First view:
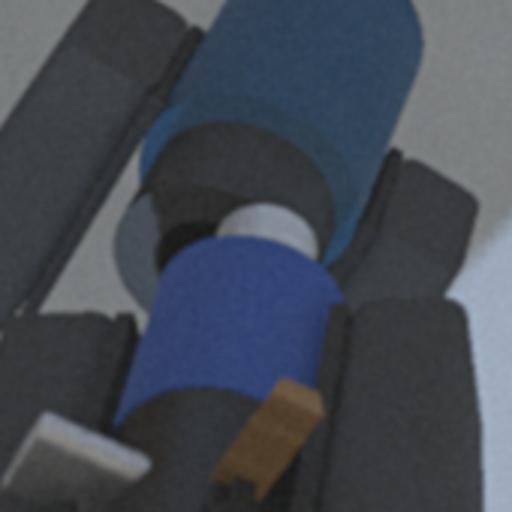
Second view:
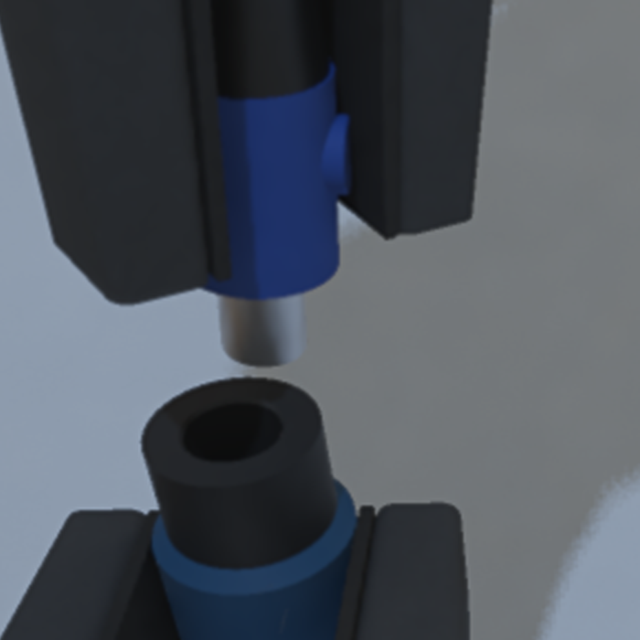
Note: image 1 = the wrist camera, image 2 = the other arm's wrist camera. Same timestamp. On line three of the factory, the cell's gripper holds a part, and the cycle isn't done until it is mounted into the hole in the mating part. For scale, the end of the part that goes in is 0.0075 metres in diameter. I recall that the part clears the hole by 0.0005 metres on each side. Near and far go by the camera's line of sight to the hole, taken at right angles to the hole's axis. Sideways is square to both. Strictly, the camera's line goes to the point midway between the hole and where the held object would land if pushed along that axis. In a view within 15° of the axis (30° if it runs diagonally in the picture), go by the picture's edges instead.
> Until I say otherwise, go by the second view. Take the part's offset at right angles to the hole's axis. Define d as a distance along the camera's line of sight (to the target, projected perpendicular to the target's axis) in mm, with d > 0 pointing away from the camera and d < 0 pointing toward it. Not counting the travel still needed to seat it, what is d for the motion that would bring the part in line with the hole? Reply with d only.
-6.7

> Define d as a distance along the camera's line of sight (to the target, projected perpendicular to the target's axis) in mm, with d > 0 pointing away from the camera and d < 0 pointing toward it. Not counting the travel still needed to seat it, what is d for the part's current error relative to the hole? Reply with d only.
6.7

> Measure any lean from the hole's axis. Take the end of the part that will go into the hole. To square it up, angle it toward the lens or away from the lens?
Away from the lens

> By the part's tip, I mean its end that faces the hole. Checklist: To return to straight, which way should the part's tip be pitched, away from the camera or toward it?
The tip should be pitched 2° away from the camera.
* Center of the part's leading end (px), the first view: (267, 244)
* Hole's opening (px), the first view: (210, 268)
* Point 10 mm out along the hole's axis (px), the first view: (172, 346)
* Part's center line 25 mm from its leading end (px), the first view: (214, 465)
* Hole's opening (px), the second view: (232, 429)
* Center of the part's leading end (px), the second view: (264, 346)
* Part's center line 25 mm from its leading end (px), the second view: (245, 66)
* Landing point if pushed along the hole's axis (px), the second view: (271, 376)
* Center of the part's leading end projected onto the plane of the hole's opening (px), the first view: (279, 219)
